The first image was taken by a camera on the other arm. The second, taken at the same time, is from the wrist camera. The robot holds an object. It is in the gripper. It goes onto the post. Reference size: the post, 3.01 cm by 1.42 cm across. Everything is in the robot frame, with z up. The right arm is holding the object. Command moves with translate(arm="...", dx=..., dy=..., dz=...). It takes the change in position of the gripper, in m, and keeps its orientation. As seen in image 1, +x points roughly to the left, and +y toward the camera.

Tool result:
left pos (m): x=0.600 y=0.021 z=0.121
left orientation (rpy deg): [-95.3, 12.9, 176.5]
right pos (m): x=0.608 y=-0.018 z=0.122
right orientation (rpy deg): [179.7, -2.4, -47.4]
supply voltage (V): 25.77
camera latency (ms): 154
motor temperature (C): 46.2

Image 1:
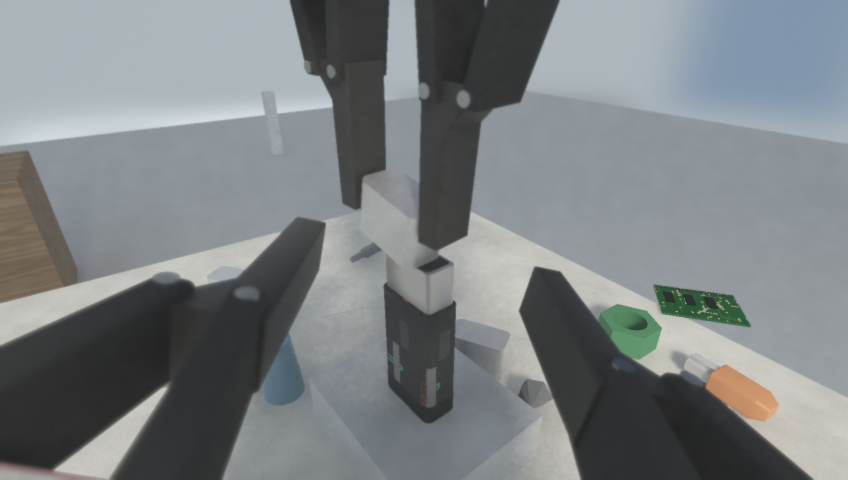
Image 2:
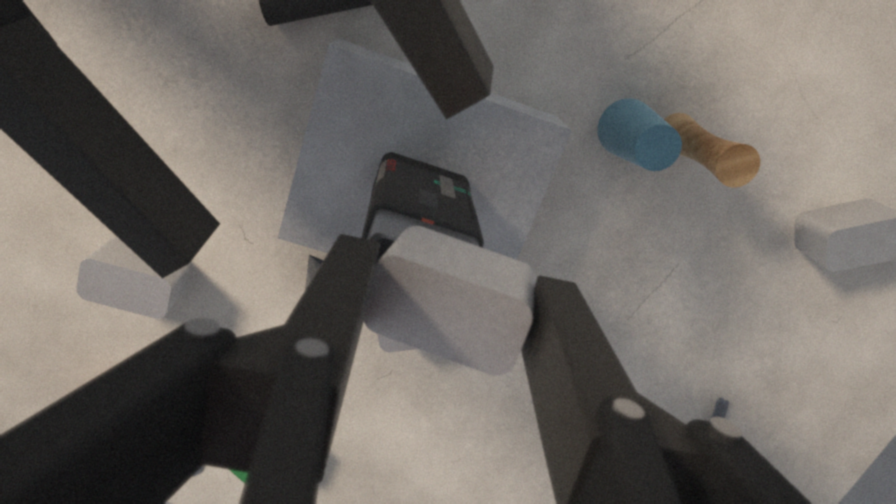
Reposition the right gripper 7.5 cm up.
translate(arm="right", dx=0.000, dy=0.000, dz=0.075)
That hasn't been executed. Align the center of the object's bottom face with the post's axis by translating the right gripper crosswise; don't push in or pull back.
translate(arm="right", dx=-0.008, dy=0.005, dz=0.000)
